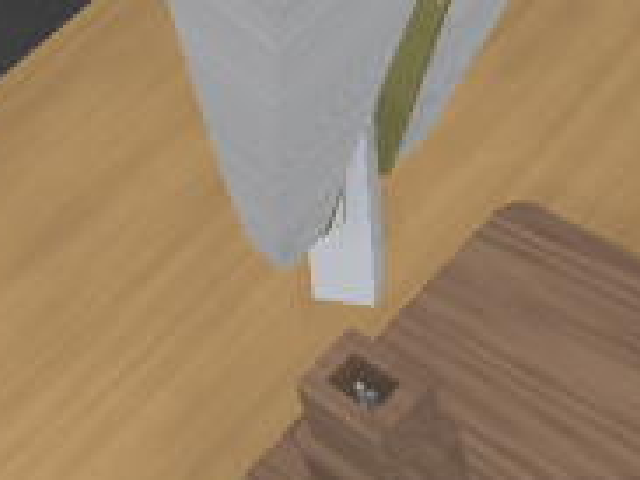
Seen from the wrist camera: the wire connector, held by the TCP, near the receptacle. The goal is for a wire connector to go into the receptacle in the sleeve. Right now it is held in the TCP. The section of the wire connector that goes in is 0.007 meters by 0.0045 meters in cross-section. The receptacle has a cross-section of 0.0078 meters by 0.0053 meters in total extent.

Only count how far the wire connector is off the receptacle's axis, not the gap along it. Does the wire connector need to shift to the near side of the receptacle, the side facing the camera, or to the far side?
far
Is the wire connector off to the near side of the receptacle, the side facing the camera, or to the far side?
near
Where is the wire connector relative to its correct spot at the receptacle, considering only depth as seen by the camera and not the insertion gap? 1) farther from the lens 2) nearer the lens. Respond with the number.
2
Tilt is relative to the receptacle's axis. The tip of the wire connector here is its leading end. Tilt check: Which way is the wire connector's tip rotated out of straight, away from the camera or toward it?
The tip is rotated 11° toward the camera.
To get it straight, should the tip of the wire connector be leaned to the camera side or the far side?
Lean it 11° to the far side.
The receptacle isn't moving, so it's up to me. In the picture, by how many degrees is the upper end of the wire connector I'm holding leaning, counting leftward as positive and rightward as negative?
-8°
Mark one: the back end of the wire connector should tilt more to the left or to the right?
left
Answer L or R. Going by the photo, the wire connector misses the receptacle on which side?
R
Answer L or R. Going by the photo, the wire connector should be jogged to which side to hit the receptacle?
L
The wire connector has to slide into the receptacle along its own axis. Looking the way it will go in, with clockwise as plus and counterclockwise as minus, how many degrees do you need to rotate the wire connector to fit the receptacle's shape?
+28°
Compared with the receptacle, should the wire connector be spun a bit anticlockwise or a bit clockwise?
clockwise
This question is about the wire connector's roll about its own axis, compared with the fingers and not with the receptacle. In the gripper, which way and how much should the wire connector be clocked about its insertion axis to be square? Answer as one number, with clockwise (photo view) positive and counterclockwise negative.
28°
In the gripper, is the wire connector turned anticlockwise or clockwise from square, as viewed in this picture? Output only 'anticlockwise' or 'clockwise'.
anticlockwise
